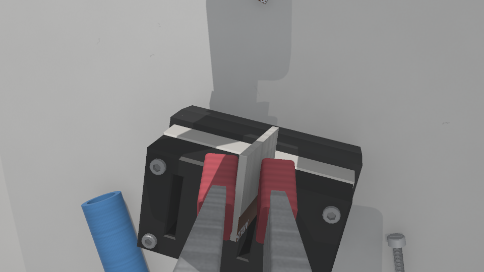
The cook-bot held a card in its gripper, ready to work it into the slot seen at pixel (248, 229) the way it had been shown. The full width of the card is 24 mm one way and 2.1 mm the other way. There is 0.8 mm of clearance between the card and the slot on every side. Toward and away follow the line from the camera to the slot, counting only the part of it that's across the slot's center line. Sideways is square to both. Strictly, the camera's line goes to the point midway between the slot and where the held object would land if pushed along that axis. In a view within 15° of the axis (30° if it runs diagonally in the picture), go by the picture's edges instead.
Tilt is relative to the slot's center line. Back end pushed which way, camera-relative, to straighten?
Away from the camera.

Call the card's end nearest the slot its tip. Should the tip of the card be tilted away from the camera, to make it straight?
No

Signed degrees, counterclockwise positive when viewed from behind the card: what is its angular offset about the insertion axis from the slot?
+5

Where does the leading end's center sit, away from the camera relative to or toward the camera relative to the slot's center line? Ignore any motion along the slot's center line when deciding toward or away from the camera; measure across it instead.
Toward

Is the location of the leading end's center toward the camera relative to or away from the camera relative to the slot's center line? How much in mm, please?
Toward, 29 mm

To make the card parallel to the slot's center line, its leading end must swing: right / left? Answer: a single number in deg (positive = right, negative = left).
-6

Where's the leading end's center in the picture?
[270, 162]

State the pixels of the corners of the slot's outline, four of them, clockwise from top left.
[250, 196], [260, 199], [247, 260], [237, 257]

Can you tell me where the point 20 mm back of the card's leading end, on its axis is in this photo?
[252, 183]

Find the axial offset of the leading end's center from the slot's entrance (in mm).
4 mm

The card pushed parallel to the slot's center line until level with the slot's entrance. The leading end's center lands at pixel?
[272, 158]
